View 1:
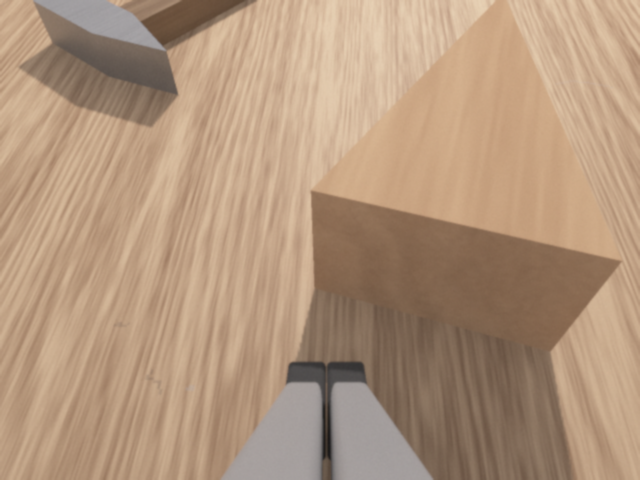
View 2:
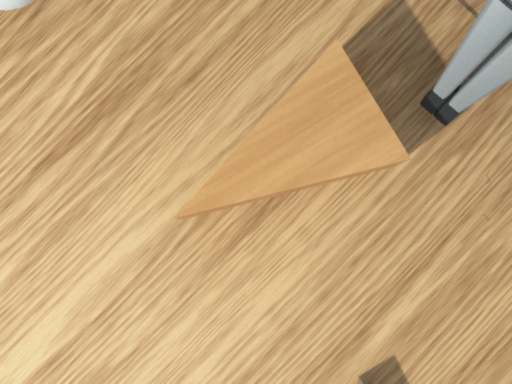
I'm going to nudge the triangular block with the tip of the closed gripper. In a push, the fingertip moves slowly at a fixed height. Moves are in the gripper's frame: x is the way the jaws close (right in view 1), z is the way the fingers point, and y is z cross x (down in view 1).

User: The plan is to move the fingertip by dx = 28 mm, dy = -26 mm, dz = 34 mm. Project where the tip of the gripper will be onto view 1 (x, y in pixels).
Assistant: (421, 248)

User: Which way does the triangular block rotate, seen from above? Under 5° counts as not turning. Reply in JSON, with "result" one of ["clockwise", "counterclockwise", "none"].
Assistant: {"result": "none"}
